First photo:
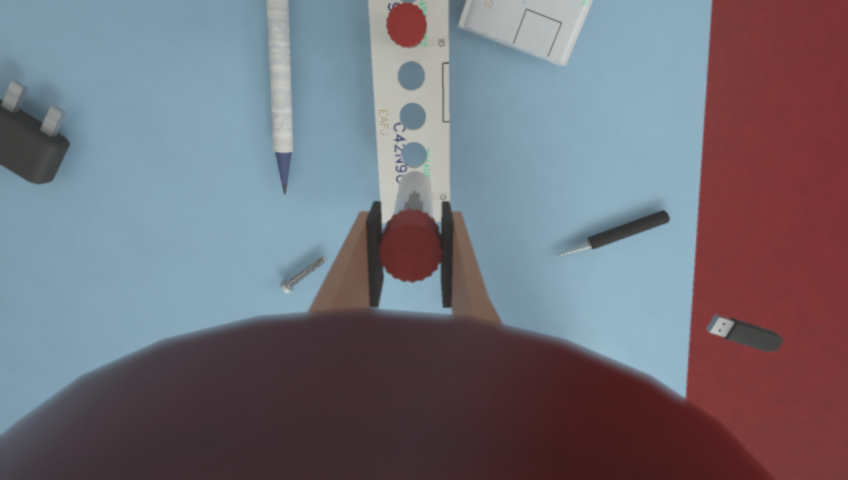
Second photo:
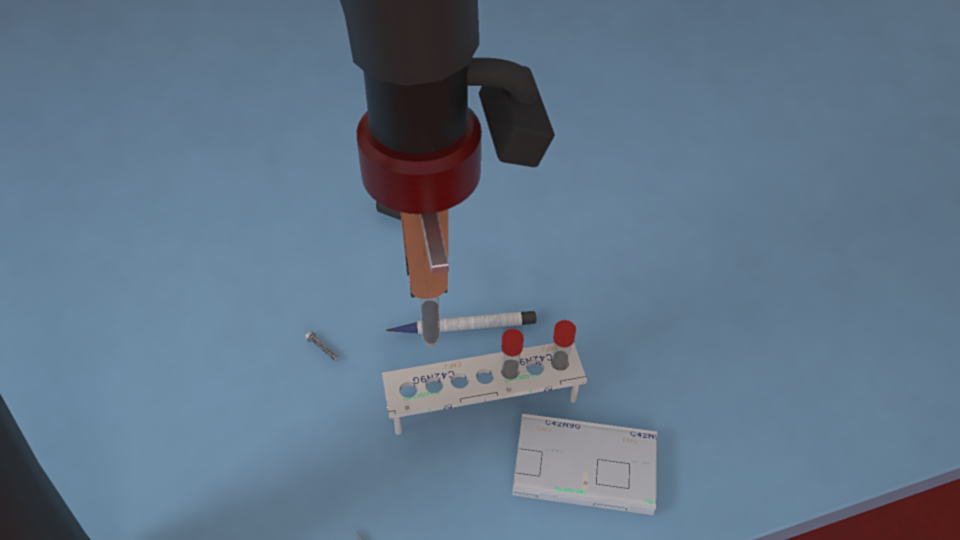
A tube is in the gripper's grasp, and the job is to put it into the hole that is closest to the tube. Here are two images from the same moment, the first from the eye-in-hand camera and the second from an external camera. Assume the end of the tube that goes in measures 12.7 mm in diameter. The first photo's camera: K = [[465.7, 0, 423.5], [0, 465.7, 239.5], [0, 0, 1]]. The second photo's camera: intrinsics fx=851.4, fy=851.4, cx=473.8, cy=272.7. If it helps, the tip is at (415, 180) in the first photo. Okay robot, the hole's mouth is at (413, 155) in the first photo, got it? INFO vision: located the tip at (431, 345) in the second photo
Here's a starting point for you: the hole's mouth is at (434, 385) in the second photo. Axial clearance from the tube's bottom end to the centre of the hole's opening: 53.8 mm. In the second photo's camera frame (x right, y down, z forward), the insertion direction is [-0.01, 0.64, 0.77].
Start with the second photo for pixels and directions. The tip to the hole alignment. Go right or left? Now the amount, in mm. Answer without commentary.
0 mm
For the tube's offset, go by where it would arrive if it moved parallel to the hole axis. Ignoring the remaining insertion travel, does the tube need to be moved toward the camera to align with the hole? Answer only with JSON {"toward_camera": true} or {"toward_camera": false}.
{"toward_camera": false}
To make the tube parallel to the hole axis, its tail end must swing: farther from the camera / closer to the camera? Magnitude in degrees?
0.0 degrees
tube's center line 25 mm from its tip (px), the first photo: (414, 196)
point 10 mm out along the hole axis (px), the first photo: (413, 158)
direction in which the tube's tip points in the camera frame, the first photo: [0.00, -0.35, 0.94]
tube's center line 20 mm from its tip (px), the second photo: (430, 328)
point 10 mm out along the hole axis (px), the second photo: (433, 377)
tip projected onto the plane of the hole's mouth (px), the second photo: (433, 387)
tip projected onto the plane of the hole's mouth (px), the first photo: (417, 156)
